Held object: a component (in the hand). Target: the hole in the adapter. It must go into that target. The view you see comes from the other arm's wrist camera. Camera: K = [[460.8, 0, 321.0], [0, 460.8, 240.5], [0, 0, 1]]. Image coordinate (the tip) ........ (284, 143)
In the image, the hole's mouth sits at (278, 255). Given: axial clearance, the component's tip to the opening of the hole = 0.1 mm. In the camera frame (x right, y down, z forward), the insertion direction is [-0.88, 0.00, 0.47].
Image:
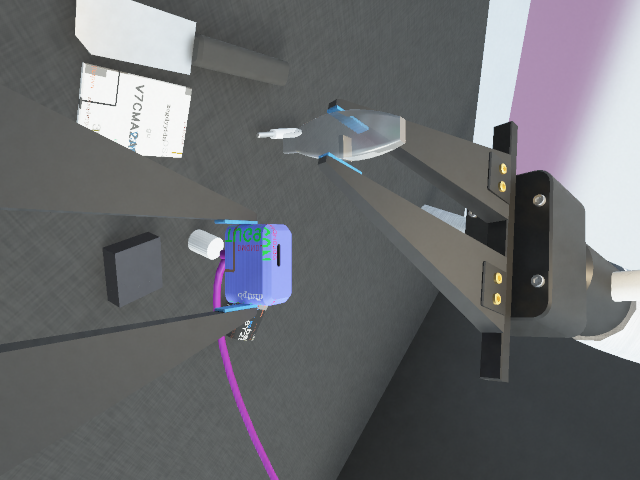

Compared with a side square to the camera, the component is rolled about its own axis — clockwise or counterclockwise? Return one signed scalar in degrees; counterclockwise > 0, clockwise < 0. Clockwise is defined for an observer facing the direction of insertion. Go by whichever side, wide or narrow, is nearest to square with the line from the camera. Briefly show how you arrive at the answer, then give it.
Across its tip, its midline runs from (284, 133) to (284, 154)
Square to the camera, that would run from (282, 133) to (285, 154)
So it's rolled about 13° clockwise
Final answer: -13
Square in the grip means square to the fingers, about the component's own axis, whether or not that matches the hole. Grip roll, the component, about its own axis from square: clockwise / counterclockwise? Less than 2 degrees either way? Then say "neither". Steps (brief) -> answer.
Across its tip, its midline runs from (284, 133) to (284, 154)
Square in the fingers, that would run from (286, 135) to (282, 152)
So it's rolled about 21° counterclockwise
Final answer: Counterclockwise
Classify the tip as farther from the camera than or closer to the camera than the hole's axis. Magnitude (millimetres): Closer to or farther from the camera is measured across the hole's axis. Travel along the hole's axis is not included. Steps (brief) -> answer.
Tip at (284, 143), hole at (278, 255)
Gap along the axis ≈ 0.1 mm
Pushed straight in, it lands at (283, 143)
Its miss has a component of 11.4 px farther from the camera
Scale that way ≈ 1.78 px/mm
Offset = 11.4 / 1.78 = 6.4 mm
Final answer: Farther, 6.4 mm
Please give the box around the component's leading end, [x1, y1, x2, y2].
[282, 133, 285, 154]
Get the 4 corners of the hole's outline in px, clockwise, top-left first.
(277, 244), (280, 244), (280, 265), (277, 266)
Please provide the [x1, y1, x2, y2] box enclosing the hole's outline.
[277, 244, 280, 266]
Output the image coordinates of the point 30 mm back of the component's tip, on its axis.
(374, 133)
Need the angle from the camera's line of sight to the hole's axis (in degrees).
57 degrees
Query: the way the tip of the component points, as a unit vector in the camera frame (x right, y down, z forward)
[-0.88, 0.00, 0.47]
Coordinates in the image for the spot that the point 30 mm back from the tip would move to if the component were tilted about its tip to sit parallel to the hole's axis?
(374, 133)
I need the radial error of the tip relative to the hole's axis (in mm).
34.5 mm
